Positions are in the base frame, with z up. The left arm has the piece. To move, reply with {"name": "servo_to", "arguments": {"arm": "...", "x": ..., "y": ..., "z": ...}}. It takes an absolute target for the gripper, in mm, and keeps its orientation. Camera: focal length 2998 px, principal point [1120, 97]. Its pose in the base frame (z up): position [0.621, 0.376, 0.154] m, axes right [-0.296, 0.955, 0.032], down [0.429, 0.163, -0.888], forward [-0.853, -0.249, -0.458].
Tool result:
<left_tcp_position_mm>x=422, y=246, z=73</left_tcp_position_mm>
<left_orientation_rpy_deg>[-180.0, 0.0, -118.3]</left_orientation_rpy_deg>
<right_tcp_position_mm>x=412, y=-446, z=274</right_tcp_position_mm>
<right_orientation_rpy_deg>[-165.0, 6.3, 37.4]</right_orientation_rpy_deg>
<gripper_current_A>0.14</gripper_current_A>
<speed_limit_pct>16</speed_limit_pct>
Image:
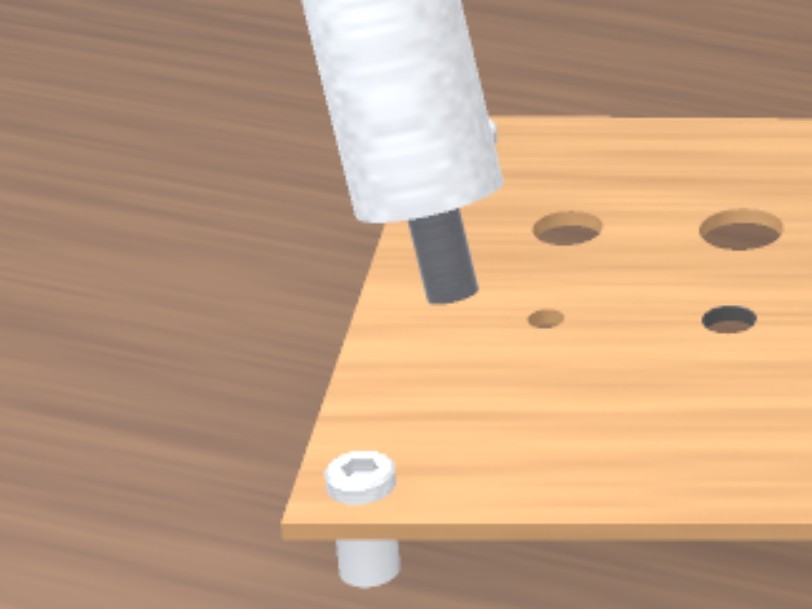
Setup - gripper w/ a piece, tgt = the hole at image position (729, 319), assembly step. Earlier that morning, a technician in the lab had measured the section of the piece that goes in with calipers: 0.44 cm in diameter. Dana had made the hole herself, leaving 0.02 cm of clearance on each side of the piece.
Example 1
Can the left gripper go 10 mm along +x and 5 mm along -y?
{"name": "servo_to", "arguments": {"arm": "left", "x": 432, "y": 241, "z": 73}}

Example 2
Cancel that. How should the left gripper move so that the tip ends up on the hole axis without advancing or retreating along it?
{"name": "servo_to", "arguments": {"arm": "left", "x": 398, "y": 260, "z": 73}}
